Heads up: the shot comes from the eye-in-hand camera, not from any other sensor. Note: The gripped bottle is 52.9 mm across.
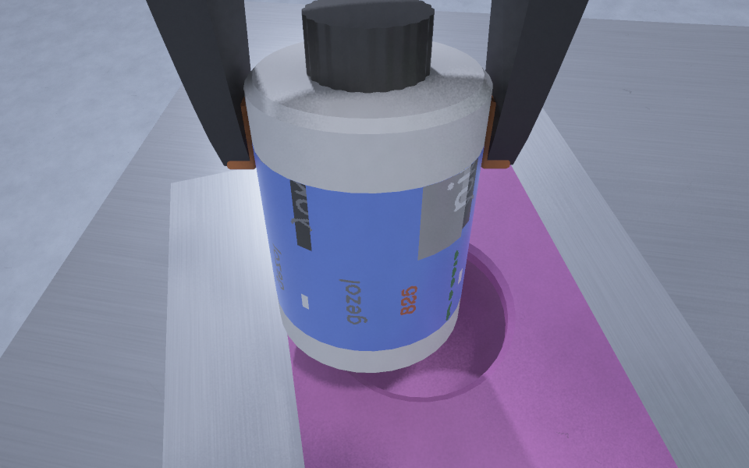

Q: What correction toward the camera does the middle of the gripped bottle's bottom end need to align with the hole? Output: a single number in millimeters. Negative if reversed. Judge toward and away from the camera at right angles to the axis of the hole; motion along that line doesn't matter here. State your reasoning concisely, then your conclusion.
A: Leading end at (369, 303), hole at (417, 305)
Gap along the axis ≈ 11.0 mm
Pushed straight in, it lands at (371, 319)
Its miss has a component of 11.9 px toward the camera
Scale that way ≈ 2.82 px/mm
Offset = 11.9 / 2.82 = 4.2 mm
Final answer: -4.2
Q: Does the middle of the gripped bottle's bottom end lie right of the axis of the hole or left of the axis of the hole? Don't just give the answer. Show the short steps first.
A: Leading end at (369, 303), hole at (417, 305)
Gap along the axis ≈ 11.0 mm
Pushed straight in, it lands at (371, 319)
Its miss has a component of 46.8 px left
Scale that way ≈ 3.11 px/mm
Offset = 46.8 / 3.11 = 15.0 mm
Final answer: Left
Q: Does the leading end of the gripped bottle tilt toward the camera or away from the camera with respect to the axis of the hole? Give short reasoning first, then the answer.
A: If it were straight, the gripped bottle would be seen about 28° from end-on
It's seen about 44° from end-on
Its upper end leans 44 - 28 = 16° away from the camera, so its leading end points toward the camera
Final answer: Toward
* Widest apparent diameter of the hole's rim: 180 px
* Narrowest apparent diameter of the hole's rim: 160 px
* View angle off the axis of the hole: 28°
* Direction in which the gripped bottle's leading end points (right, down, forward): [0.00, 0.79, 0.61]
